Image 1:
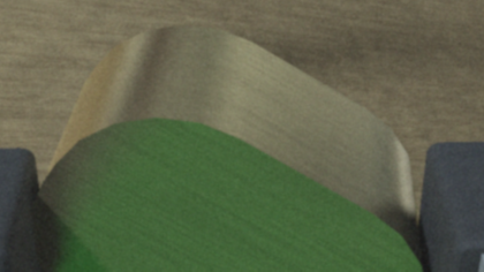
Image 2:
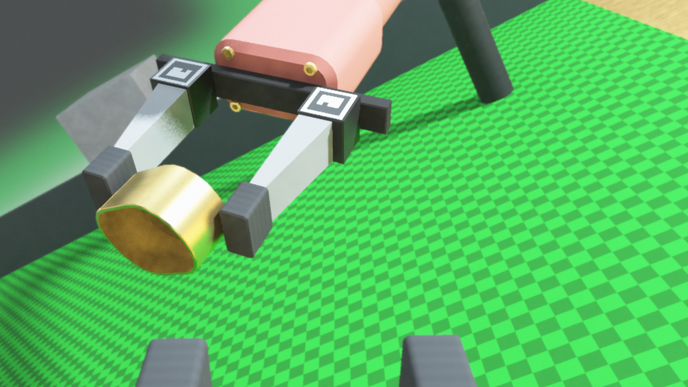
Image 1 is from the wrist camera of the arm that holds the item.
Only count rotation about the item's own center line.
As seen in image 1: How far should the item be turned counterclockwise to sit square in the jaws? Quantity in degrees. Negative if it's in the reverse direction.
32.1

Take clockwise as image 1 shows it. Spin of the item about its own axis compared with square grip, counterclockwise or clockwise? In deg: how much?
clockwise, 32.1°

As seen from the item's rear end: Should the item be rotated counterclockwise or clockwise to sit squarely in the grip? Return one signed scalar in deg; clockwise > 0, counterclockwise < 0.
-32.1

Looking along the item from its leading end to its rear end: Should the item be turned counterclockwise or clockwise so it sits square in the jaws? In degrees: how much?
clockwise, 32.1°
